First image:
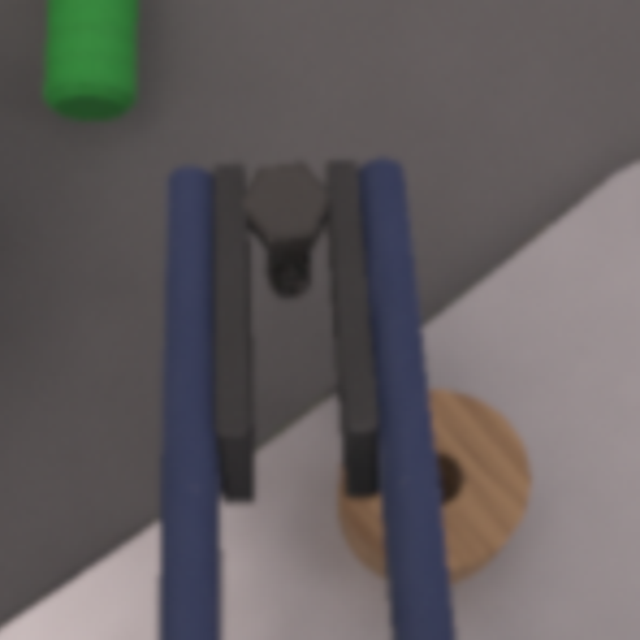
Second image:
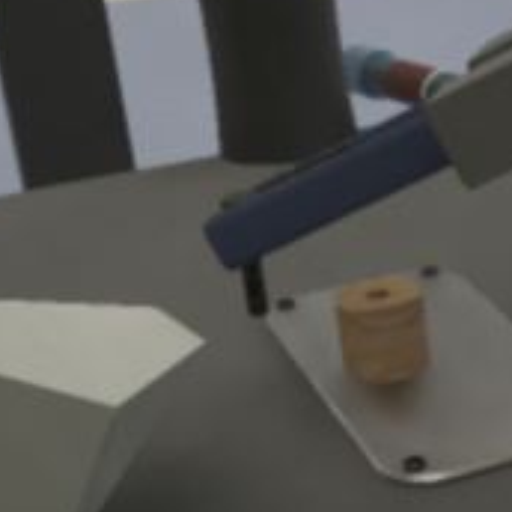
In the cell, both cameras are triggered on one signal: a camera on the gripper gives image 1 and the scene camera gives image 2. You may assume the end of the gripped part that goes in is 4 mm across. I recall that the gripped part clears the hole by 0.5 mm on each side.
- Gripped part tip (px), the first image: (289, 279)
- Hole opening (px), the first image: (435, 479)
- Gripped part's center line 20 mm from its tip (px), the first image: (286, 210)
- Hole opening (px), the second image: (378, 294)
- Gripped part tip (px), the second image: (258, 313)
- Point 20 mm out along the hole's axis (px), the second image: (364, 193)
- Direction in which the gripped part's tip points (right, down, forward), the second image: [0.07, 0.93, 0.36]
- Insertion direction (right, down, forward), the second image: [0.07, 0.93, 0.36]
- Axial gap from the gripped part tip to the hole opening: 1.1 mm
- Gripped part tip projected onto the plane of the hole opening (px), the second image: (259, 319)
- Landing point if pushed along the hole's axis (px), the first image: (289, 282)
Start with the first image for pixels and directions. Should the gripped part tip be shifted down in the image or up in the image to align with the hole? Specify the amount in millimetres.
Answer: Down, 18.4 mm
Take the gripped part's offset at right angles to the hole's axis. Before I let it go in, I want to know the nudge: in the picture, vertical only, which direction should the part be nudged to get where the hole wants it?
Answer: Down
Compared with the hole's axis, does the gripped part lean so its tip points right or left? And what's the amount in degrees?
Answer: 0 degrees
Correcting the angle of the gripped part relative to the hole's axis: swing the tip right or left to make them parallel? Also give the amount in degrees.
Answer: 0 degrees
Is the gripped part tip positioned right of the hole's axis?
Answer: No
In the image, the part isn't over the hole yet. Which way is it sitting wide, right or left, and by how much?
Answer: Left, 12.5 mm
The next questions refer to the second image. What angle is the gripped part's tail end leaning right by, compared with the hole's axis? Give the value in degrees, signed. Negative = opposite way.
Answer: 0
